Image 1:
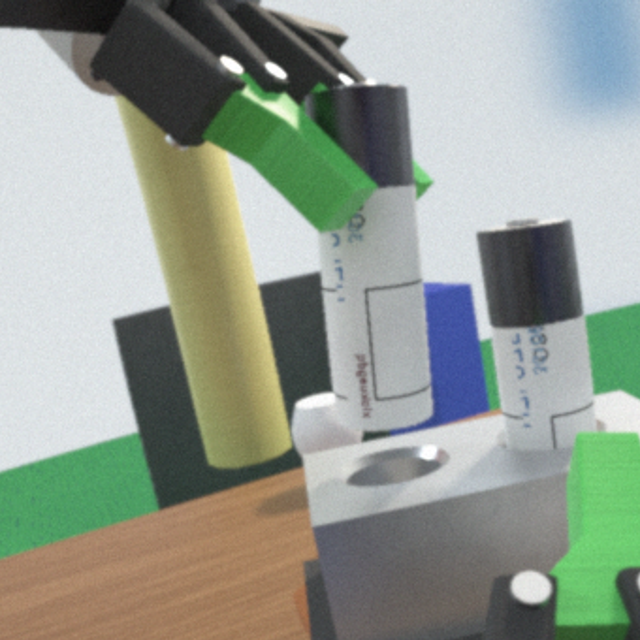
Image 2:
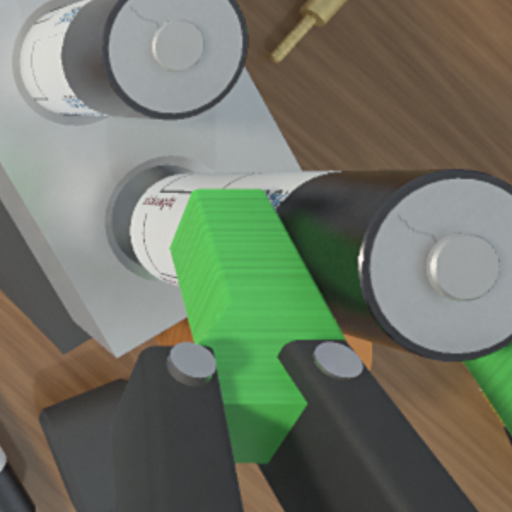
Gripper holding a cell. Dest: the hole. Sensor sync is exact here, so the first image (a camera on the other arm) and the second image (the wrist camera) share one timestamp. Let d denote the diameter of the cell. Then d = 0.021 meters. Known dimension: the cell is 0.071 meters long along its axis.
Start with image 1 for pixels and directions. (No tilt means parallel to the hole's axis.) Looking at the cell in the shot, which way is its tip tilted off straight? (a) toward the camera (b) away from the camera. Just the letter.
b

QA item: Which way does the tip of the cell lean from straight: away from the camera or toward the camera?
The tip leans 2° away from the camera.

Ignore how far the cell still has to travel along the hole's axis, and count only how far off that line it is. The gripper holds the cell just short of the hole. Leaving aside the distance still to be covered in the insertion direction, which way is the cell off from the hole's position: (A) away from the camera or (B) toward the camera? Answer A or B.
A

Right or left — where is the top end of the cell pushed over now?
It is pushed over to the right.

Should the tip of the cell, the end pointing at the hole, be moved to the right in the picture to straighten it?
Yes
